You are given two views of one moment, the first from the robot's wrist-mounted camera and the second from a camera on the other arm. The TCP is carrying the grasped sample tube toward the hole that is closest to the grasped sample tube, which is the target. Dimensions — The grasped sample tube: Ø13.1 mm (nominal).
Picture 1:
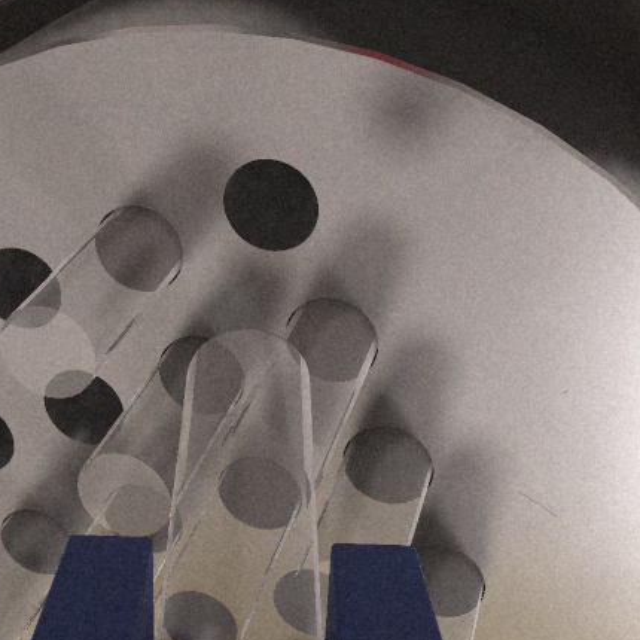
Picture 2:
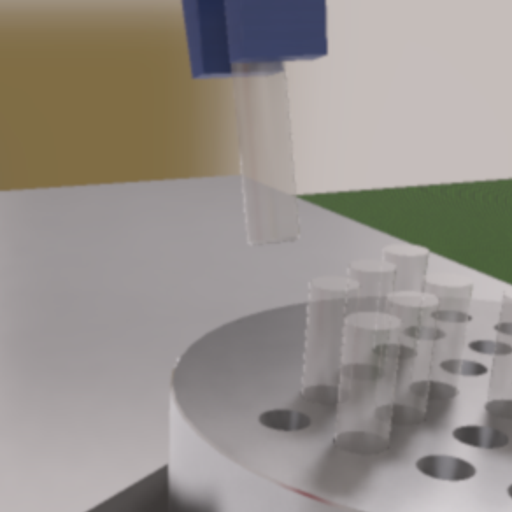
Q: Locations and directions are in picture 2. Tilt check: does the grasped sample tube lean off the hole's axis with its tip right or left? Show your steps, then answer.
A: Tip at [274, 242]
30 mm back along its center line: [263, 120]
If it were straight, that would be at [281, 119]
The difference has a component of 18.5 px left
At about 4.14 px/mm, that's 18.5 / 4.14 = 4.5 mm
Its tail end leans asin(4.5 / 30) = 9° that way, so its tip points right
=> right

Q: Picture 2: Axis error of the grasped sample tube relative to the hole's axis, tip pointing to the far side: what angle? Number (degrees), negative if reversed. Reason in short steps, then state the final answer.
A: If it were straight, the grasped sample tube would be seen about 76° from end-on
It's seen about 89° from end-on
Its tail end leans 89 - 76 = 13° to the far side, so its tip points to the near side
=> -13

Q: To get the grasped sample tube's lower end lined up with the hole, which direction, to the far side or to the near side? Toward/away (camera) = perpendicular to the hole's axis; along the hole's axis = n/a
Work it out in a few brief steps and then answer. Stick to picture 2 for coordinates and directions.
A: Picture 2: tip at [274, 242], hole at [284, 419]
Picture 1: tip at [248, 377], hole at [270, 205]
Let g be the gap along the axis, d the offset away from picture 2's camera, and s the offset to the right in picture 2
s ≈ -5.5 mm
In picture 2 it looks 44.3 mm out along the axis: 0.91 g + 0.41 d = 44.3
In picture 1 it looks 8.8 mm across the axis (right is positive): 1.0 d - 0.05 s = 8.8
Solving: g = 44.8 mm, d = 8.5 mm
=> near side

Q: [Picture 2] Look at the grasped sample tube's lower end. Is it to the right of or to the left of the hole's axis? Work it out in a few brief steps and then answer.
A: Tip at [274, 242], hole at [284, 419]
Gap along the axis ≈ 44.8 mm
Pushed straight in, it lands at [264, 405]
Its miss has a component of 21.0 px left
Scale that way ≈ 3.8 px/mm
Offset = 21.0 / 3.8 = 5.5 mm
=> left
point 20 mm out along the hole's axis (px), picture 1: [227, 265]
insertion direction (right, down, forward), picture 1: [0.29, -0.45, 0.85]
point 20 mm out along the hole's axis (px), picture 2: [289, 347]
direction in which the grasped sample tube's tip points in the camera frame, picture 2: [0.11, 0.98, 0.17]
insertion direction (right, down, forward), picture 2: [0.00, 0.91, 0.40]
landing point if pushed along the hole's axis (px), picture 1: [341, 216]
